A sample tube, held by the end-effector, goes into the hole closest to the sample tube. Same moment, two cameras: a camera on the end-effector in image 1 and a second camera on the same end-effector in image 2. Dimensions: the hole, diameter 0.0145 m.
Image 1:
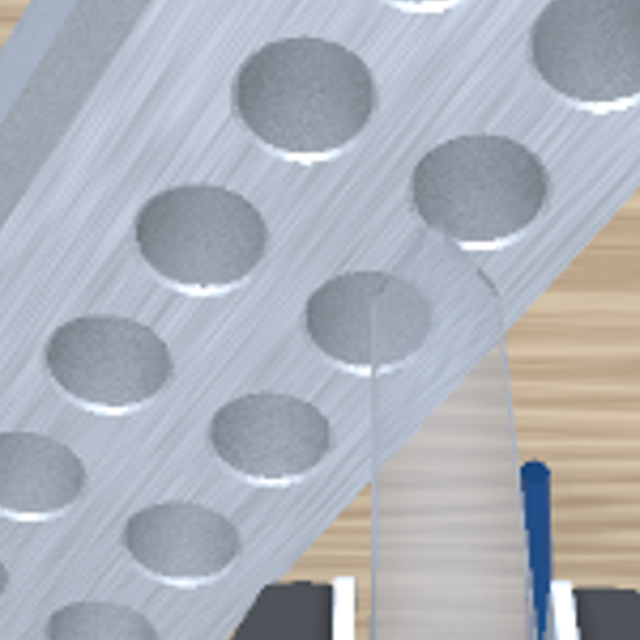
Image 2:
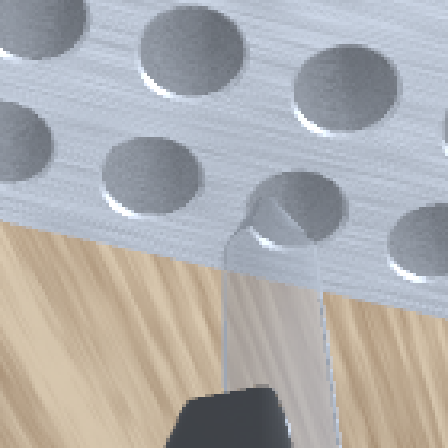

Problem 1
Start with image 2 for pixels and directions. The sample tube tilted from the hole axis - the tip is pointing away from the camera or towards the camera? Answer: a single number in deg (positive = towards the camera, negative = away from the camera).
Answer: 0.0
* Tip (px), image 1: (432, 236)
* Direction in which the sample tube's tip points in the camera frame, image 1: [0.02, -0.49, 0.87]
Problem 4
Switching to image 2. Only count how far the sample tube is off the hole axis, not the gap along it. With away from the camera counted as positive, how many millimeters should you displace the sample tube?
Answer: 4 mm
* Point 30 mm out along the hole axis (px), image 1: (498, 391)
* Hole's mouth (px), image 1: (479, 194)
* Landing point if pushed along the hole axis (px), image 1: (432, 218)
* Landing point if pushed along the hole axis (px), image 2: (265, 192)
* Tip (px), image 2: (265, 205)
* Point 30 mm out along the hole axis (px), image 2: (312, 364)
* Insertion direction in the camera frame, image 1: [0.02, -0.49, 0.87]
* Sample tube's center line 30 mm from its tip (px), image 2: (276, 361)
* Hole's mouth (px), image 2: (296, 212)
